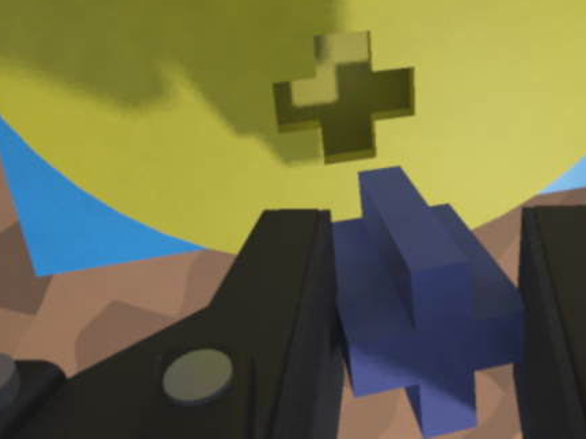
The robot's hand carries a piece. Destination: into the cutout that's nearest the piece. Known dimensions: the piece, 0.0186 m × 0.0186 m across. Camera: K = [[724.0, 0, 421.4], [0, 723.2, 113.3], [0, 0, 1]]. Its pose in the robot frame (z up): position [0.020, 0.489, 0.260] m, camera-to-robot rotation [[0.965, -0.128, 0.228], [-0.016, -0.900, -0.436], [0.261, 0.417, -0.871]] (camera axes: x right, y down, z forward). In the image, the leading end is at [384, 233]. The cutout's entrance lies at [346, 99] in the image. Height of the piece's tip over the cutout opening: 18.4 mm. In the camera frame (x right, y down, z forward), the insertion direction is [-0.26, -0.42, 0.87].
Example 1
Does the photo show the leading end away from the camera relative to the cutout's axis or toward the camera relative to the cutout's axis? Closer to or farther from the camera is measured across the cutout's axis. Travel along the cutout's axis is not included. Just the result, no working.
Away

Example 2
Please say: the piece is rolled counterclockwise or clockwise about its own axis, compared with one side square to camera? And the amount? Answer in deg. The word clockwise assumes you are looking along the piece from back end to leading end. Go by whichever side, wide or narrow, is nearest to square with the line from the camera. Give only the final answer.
Clockwise, 20°

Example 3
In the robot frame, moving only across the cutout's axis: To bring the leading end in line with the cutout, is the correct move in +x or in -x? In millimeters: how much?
-x, 1.3 mm

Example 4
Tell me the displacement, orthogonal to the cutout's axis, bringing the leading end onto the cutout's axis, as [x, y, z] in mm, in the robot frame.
[-1.3, 11.9, 0.0]

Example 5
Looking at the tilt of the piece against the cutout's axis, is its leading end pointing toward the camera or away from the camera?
Away

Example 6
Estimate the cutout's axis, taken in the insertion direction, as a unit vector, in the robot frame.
[0.00, 0.00, -1.00]

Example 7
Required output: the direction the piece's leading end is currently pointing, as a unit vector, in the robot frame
[0.00, -0.19, -0.98]
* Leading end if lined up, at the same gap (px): [371, 157]
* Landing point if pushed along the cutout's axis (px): [359, 167]
